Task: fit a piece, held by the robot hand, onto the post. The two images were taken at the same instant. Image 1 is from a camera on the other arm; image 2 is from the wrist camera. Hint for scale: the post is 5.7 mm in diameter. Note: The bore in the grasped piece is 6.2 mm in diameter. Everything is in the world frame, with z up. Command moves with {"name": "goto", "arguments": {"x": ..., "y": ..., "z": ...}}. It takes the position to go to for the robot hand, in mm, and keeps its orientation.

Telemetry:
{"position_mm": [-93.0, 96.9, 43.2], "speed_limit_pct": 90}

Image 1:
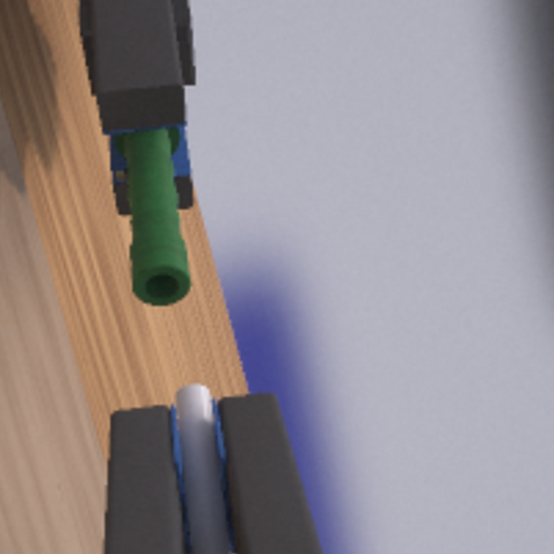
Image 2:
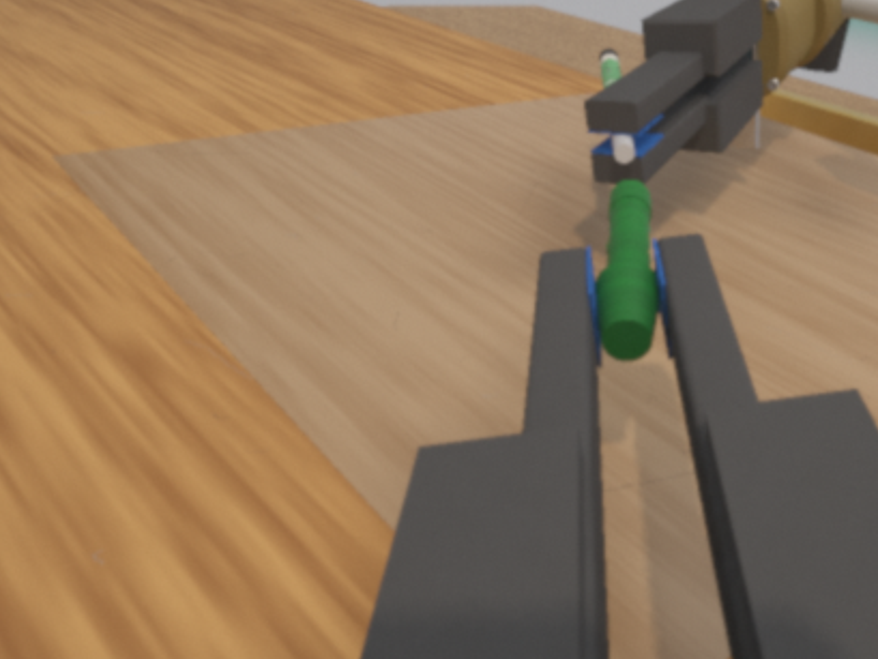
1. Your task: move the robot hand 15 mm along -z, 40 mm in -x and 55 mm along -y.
{"name": "goto", "arguments": {"x": -133.0, "y": 41.9, "z": 28.2}}
